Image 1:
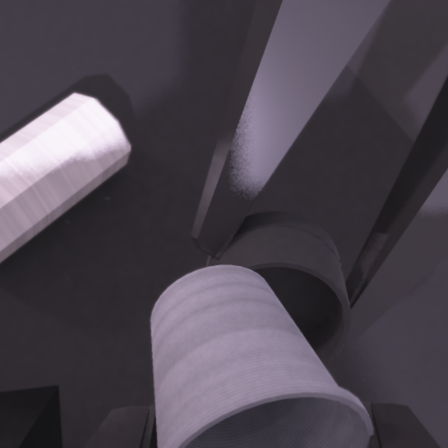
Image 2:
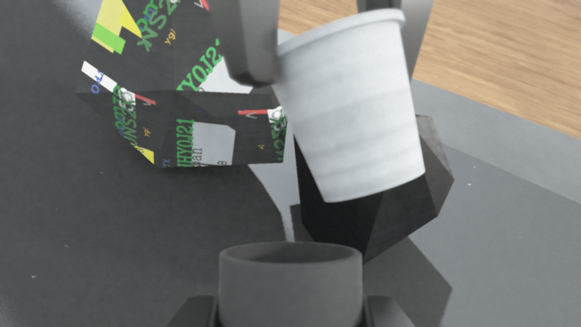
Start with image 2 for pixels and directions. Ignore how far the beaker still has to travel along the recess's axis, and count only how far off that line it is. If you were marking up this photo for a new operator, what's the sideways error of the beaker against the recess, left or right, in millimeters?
Right, 20 mm

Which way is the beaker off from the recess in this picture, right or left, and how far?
Right, 20 mm

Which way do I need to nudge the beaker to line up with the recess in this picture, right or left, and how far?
Left, 20 mm

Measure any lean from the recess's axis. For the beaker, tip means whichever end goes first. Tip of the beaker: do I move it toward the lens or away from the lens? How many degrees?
Toward the lens, 6°

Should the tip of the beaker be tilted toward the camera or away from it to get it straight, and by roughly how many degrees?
Toward the camera, 6°

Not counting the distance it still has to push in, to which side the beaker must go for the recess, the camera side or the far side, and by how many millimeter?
To the far side, 3 mm.

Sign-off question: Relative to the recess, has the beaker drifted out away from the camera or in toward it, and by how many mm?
In toward the camera, 3 mm

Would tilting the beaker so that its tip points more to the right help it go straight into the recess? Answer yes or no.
no

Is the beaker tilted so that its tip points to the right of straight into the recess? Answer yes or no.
yes

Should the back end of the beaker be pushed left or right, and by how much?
Right, 17°
